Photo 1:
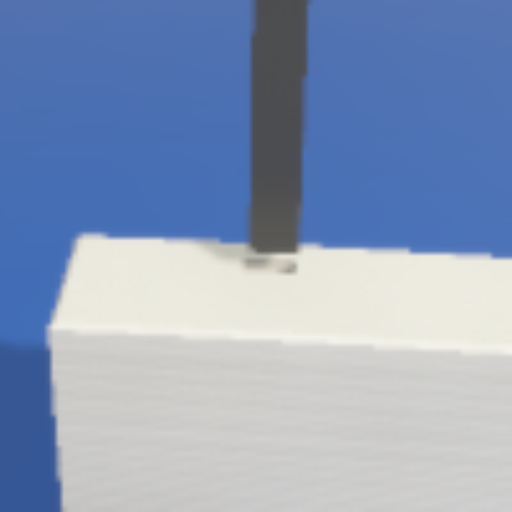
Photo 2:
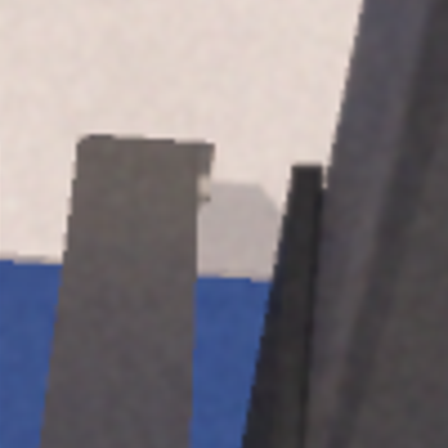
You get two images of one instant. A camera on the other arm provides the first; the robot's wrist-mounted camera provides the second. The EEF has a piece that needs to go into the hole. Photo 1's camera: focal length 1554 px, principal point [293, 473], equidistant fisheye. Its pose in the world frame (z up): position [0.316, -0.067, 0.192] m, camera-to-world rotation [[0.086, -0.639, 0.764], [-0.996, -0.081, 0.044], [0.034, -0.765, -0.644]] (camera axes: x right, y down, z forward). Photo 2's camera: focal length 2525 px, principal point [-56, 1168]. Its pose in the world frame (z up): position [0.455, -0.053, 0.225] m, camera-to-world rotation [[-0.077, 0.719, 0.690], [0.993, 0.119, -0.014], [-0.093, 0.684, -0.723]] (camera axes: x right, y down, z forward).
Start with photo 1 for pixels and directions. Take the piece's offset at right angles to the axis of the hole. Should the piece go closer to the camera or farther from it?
Farther
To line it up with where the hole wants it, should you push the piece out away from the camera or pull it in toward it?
Push out
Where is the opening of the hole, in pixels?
[269, 265]
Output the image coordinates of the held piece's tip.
[274, 247]
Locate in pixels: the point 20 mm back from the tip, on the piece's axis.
[277, 132]
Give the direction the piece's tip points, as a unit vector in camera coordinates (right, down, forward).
[-0.03, 0.76, 0.65]
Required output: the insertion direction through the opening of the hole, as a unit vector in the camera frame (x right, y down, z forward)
[-0.03, 0.76, 0.64]
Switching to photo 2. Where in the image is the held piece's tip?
[136, 166]
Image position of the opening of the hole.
[148, 169]
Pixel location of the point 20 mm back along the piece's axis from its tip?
[125, 304]
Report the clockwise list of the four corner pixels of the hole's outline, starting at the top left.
[87, 133], [215, 142], [209, 204], [83, 194]
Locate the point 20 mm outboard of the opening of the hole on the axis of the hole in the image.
[137, 305]
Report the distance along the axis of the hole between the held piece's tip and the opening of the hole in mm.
5 mm
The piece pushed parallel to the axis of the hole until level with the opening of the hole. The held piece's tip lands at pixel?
[139, 138]
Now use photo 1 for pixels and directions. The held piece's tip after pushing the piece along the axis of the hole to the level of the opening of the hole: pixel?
[273, 272]
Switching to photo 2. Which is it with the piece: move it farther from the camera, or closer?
Move it farther from the camera, 2 mm.
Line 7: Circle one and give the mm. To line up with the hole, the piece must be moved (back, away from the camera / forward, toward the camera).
Back, away from the camera, 2 mm
